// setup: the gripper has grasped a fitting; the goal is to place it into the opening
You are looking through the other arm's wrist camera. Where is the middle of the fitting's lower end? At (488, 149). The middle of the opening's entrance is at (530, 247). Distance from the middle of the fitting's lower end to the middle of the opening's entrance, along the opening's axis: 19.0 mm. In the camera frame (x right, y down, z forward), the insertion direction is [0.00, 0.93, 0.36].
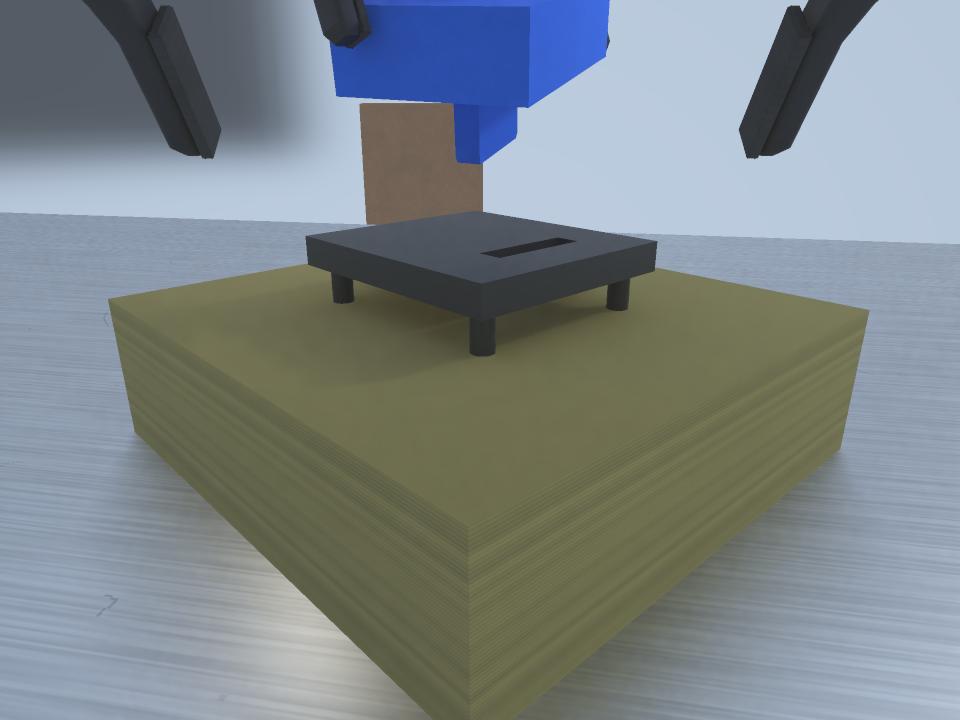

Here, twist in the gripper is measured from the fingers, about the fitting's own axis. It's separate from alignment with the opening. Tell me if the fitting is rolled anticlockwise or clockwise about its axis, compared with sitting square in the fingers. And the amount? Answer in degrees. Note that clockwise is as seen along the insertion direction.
23° anticlockwise
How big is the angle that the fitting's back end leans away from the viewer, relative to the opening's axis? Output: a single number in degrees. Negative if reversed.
-10
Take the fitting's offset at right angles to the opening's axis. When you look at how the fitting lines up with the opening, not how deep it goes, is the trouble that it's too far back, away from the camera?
Yes
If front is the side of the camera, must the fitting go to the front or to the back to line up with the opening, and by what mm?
To the front, 11 mm.
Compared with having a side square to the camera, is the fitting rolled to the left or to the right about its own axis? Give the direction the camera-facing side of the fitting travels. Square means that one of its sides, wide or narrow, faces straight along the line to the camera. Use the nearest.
Left
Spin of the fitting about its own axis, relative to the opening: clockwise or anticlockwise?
Anticlockwise
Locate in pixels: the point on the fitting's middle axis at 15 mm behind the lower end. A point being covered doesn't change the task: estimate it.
(487, 76)
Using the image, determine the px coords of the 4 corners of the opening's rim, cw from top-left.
(479, 253), (557, 237), (577, 241), (499, 258)
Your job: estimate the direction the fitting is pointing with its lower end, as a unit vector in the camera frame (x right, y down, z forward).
[0.02, 0.85, 0.52]
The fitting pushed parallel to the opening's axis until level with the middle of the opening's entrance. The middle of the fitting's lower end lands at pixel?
(488, 236)
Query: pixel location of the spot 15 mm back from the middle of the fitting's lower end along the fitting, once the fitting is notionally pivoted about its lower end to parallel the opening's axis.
(488, 75)
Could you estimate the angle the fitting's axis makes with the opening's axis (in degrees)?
10
